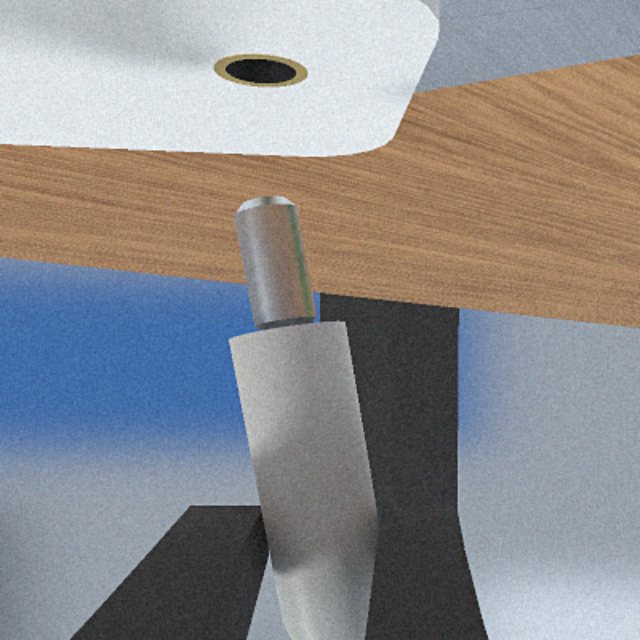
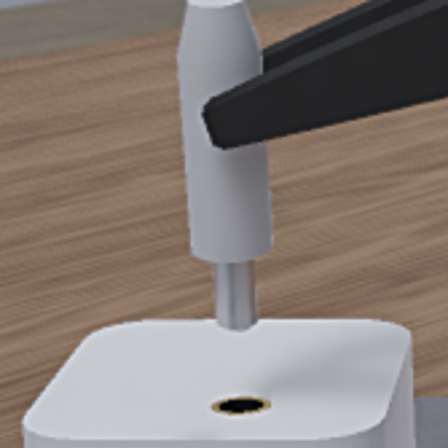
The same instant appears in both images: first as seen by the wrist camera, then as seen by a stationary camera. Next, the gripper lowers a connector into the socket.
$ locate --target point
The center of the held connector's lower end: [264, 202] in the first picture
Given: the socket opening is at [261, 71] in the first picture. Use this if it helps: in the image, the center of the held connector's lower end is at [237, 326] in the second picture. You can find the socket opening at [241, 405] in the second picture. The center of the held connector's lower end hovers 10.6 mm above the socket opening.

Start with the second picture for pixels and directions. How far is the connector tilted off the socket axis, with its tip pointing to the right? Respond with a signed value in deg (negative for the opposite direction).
1
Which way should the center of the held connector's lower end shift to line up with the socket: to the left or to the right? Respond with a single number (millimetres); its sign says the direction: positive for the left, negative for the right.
0.1
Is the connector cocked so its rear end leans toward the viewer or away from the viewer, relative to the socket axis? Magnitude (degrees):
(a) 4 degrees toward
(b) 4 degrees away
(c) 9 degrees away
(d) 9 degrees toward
d
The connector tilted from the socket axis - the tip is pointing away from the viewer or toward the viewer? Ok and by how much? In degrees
Away, 9 degrees
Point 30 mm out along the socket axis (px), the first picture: [270, 429]
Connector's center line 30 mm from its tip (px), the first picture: [325, 540]
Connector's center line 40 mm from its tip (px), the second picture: [217, 26]
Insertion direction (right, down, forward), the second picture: [0.04, 0.98, 0.19]
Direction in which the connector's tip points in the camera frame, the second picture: [0.05, 0.94, 0.35]
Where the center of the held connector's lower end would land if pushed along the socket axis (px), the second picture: [241, 405]
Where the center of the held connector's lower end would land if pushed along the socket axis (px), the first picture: [260, 70]
